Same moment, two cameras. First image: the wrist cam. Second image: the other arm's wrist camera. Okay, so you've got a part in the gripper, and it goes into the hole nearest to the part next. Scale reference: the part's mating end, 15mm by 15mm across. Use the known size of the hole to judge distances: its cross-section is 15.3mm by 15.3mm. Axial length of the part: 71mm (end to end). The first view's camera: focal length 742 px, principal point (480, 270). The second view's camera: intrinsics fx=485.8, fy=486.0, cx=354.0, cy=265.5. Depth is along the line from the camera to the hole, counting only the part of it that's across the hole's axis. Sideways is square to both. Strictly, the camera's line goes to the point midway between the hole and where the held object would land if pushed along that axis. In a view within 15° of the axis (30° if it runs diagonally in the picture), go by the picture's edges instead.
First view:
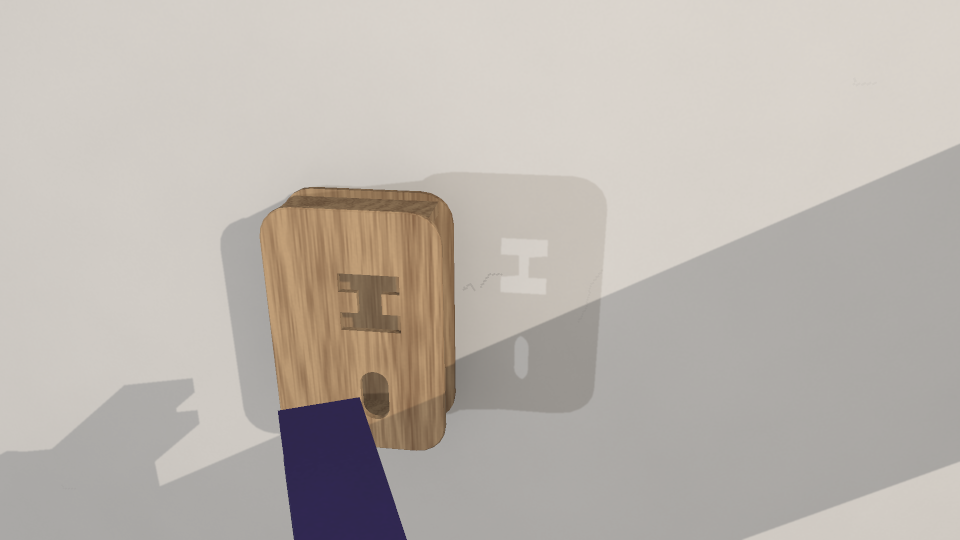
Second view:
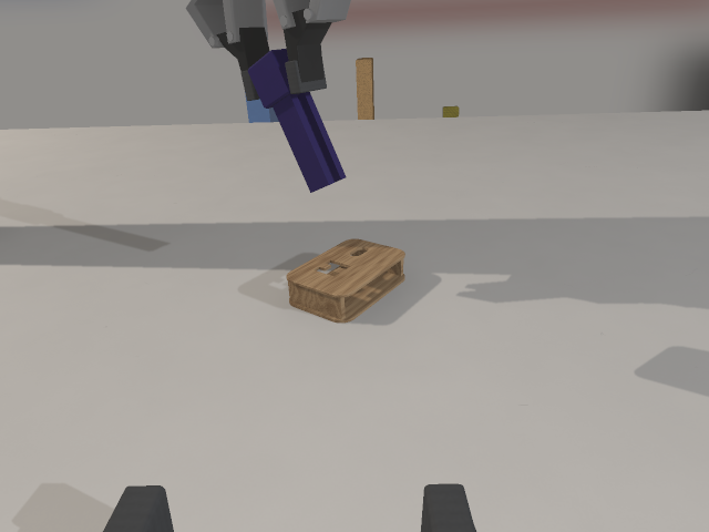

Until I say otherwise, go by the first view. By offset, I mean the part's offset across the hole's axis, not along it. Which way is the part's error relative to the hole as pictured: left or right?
Right
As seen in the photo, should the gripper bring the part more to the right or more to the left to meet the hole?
It should bring it more to the left.
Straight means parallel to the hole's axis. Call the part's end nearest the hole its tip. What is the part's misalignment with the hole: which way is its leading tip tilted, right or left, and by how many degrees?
Left, 21.5 degrees
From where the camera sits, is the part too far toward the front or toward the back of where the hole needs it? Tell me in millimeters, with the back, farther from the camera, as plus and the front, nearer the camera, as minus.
+3.2 mm
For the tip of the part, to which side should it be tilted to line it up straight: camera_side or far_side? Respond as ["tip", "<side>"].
["tip", "camera_side"]
